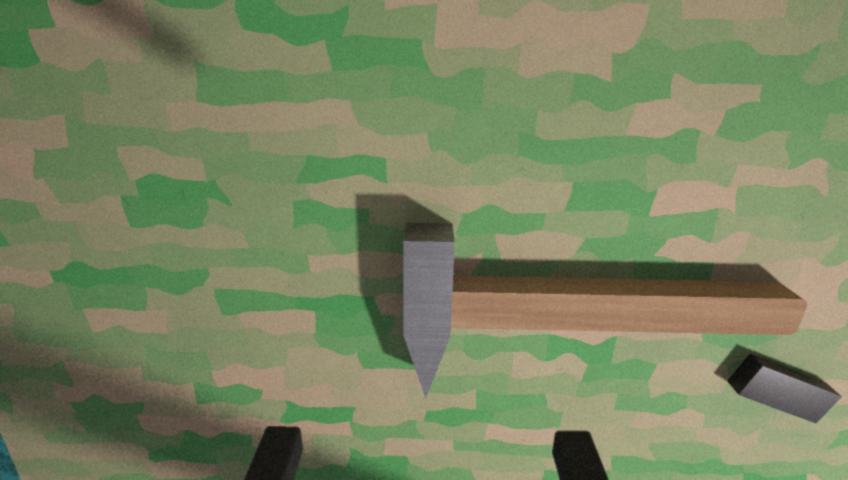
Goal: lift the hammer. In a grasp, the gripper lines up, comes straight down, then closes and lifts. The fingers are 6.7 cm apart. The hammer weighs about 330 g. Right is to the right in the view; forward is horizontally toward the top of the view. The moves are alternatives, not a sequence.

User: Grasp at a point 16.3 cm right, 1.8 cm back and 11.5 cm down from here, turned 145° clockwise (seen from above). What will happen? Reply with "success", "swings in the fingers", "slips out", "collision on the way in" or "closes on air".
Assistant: collision on the way in

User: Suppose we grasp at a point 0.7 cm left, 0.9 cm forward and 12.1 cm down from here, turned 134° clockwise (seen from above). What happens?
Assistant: It slips out as the fingers close.

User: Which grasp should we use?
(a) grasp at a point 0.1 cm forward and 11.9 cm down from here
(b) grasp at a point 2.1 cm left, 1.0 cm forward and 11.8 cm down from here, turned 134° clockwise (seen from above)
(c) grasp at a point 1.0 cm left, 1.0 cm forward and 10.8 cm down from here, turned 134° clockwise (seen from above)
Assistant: (a)

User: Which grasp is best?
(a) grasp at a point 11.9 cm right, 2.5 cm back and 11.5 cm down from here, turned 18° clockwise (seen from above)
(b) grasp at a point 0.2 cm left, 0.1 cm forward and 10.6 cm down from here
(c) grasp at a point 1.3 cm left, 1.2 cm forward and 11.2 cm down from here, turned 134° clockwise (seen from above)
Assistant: (b)

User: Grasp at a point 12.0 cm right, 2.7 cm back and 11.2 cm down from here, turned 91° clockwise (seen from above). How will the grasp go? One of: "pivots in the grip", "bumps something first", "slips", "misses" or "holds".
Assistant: pivots in the grip

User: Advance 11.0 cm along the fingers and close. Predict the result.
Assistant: It's held firmly, and lifts cleanly.

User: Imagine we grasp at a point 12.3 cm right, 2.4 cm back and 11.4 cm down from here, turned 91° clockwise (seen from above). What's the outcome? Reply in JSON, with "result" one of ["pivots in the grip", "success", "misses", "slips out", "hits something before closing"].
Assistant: {"result": "pivots in the grip"}

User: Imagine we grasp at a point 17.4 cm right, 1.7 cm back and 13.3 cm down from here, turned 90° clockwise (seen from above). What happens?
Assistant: A finger hits the table on the way in.
